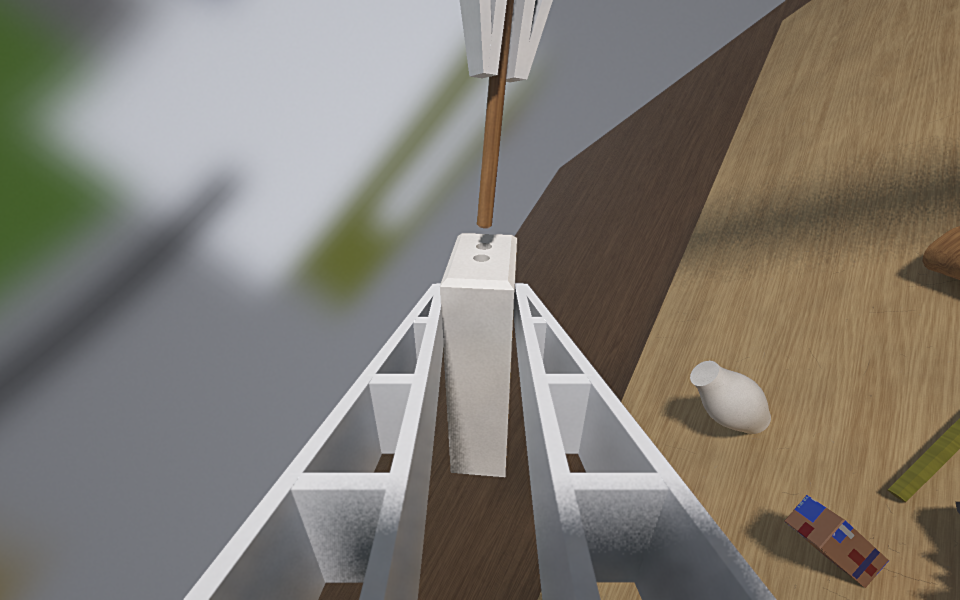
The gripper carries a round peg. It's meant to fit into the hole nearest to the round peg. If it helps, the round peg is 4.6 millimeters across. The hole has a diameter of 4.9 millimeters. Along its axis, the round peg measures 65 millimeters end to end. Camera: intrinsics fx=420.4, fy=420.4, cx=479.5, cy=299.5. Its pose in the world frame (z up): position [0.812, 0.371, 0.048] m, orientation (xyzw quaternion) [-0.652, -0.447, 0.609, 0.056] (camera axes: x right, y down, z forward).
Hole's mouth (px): [483, 246]
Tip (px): [484, 227]
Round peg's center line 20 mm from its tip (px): [490, 156]
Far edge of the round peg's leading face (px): [483, 226]
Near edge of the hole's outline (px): [483, 249]
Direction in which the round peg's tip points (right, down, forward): [-0.09, 0.93, 0.36]
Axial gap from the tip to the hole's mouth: 6.2 mm
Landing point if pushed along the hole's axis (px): [483, 246]
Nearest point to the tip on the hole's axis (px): [484, 227]

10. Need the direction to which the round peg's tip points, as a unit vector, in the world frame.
[0.18, -0.78, -0.60]

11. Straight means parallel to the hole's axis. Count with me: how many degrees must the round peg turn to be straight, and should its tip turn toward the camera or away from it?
10 degrees, away from the camera.

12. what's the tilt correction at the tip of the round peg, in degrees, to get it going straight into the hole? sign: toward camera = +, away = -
-10°

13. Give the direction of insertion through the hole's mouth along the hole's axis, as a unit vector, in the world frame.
[0.00, -0.75, -0.66]

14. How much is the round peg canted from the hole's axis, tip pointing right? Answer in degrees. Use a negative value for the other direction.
-5

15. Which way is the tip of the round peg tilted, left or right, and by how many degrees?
Left, 5 degrees
